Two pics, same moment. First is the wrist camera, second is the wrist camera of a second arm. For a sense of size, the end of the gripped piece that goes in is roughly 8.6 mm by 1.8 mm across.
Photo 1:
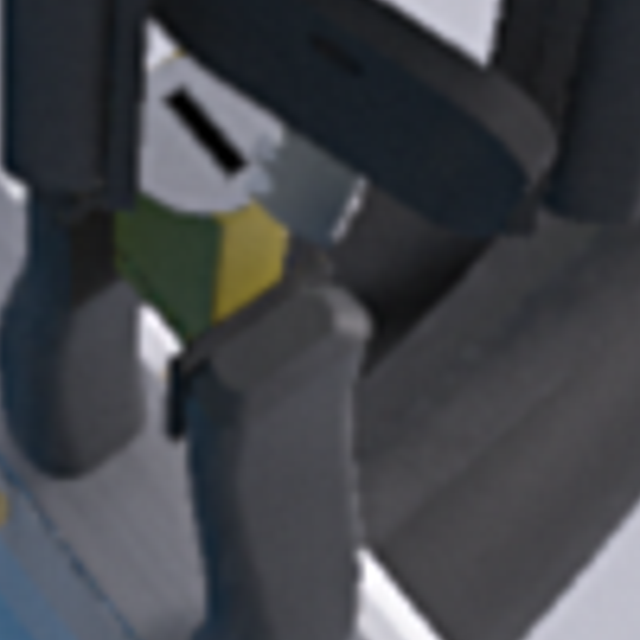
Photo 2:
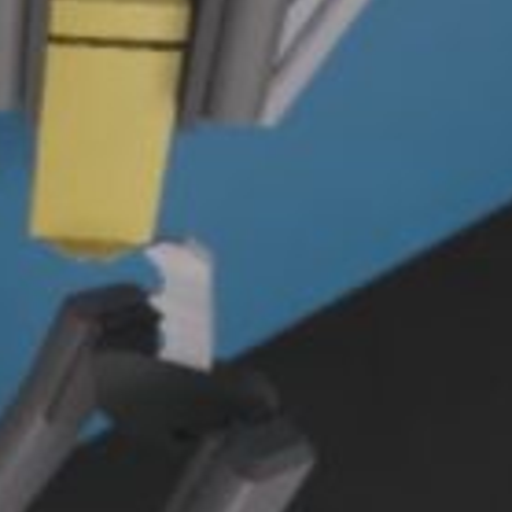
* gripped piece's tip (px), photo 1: x=287, y=216
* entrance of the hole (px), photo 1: x=206, y=132
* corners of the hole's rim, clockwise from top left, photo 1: x=160, y=99, x=183, y=83, x=252, y=164, x=228, y=181
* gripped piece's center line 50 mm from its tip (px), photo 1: x=347, y=43
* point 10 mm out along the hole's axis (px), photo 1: x=210, y=77
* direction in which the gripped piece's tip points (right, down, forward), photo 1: [0.07, 0.19, 0.98]
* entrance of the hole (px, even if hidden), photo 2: x=90, y=215
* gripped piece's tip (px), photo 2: x=176, y=239
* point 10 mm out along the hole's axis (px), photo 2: x=83, y=267
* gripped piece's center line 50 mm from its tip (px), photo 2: x=184, y=422
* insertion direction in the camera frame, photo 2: [-0.01, -0.70, -0.72]
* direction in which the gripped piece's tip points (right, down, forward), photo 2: [-0.18, -0.61, -0.78]
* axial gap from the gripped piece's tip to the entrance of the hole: 4.1 mm
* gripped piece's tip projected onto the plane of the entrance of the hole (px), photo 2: x=180, y=217
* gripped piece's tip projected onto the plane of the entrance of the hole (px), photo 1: x=284, y=236
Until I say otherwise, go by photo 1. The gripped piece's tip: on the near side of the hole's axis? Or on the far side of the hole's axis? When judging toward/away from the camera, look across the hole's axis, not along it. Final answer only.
near side
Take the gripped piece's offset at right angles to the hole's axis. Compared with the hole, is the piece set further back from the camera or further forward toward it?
Further forward
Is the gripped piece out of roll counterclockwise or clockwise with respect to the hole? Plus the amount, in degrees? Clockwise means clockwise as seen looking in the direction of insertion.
counterclockwise, 18.3°
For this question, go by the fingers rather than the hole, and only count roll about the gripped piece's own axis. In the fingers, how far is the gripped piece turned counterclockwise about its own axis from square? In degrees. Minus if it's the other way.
-31.2
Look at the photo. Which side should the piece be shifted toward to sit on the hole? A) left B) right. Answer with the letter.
A
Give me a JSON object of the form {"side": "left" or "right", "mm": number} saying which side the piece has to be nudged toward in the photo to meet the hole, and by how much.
{"side": "left", "mm": 7.4}
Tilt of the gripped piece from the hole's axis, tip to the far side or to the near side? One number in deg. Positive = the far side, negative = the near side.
11.6
